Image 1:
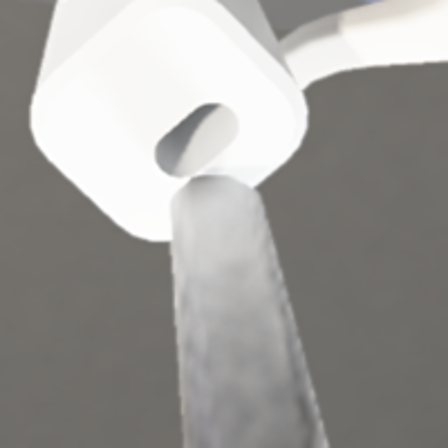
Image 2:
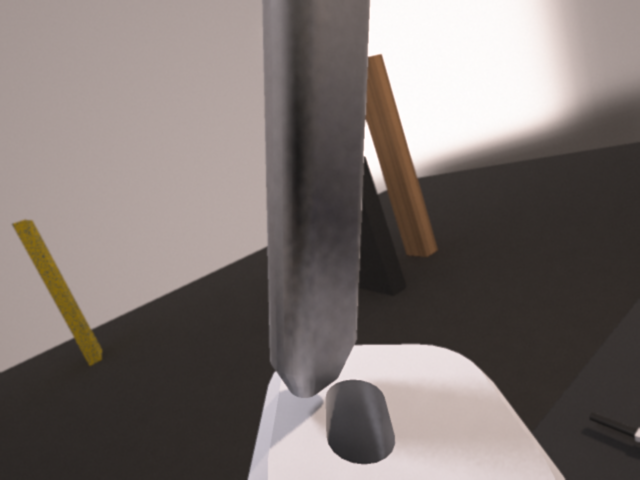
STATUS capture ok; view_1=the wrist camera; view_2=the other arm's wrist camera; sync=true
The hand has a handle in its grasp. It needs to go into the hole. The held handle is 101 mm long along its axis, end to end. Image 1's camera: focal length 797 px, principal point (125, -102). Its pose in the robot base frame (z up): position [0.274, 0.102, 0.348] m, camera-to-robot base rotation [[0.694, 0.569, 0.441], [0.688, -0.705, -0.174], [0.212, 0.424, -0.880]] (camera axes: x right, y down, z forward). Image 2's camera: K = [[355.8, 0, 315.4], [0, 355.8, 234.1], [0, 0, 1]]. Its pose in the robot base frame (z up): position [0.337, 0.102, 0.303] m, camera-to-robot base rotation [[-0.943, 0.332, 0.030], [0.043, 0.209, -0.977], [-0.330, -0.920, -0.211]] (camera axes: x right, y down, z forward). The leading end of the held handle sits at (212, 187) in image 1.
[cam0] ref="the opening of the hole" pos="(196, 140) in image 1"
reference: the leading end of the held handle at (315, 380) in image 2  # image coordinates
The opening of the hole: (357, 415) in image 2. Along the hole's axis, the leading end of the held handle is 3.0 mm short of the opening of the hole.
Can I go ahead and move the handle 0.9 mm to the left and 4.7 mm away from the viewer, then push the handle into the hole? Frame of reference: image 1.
No. That move goes the wrong way. Turn the handle 42 degrees anticlockwise, as seen from its tail end. Move the handle 0.9 mm to the left and 4.7 mm toward the viewer. Then guide it straight in.

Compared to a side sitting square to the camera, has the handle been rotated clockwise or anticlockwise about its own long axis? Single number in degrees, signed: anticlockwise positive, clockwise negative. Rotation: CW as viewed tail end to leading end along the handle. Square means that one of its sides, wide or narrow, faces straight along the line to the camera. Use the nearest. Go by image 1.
-8
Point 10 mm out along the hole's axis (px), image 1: (204, 186)
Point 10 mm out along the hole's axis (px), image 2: (358, 329)
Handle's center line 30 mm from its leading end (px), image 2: (318, 85)
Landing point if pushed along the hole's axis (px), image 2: (315, 403)
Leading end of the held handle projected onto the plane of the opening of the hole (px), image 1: (209, 173)
